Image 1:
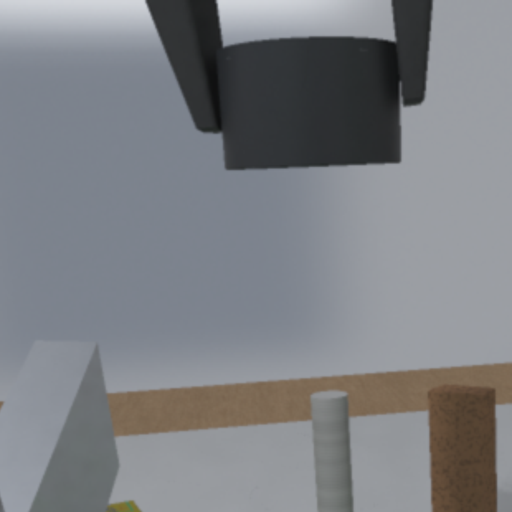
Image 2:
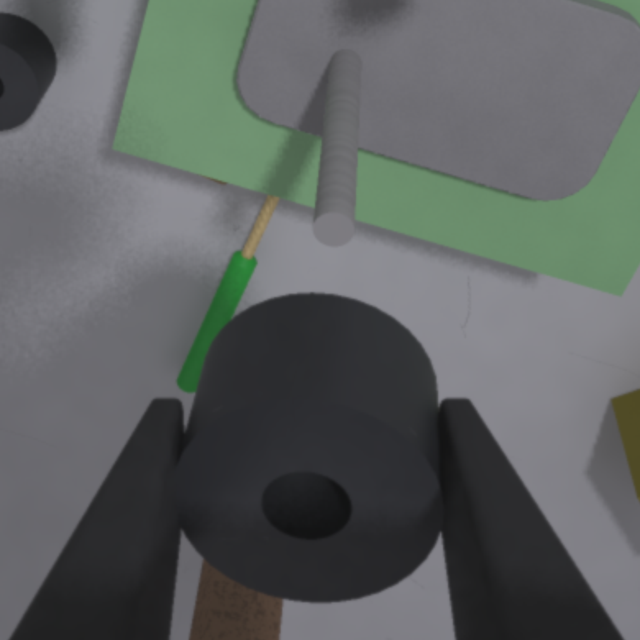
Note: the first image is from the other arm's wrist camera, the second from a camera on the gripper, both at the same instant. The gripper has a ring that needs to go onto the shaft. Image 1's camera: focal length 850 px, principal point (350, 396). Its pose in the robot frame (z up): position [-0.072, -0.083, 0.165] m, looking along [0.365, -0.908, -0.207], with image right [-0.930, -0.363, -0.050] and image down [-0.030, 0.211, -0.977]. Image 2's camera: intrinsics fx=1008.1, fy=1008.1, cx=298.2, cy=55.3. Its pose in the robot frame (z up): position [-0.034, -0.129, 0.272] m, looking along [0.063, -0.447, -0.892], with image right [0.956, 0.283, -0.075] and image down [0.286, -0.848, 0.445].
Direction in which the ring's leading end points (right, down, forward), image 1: [0.04, 0.96, 0.27]
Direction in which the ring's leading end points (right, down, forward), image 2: [0.09, -0.39, 0.92]
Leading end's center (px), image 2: (318, 388)
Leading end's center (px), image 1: (313, 166)
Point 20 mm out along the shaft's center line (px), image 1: (323, 289)

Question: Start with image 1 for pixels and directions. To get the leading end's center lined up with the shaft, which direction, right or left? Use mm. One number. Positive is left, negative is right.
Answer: -0.5

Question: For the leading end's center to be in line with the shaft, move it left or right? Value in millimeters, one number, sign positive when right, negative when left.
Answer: 0.5
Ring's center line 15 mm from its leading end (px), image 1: (309, 75)
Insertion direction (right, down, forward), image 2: [0.07, -0.45, 0.89]
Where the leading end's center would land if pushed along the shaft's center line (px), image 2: (332, 203)
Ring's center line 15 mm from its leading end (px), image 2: (309, 478)

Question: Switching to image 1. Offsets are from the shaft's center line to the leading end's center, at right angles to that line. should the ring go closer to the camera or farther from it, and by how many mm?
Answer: farther from the camera, 5.3 mm

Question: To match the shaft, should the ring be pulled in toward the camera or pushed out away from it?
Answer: Pushed out
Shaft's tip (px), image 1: (329, 394)
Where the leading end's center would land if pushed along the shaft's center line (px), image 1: (326, 400)
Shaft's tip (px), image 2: (333, 229)

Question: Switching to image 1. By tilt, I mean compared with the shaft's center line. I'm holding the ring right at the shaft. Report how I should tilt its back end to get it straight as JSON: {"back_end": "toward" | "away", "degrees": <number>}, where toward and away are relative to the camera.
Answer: {"back_end": "away", "degrees": 3}

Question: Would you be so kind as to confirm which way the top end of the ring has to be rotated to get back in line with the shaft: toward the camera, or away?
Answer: Away
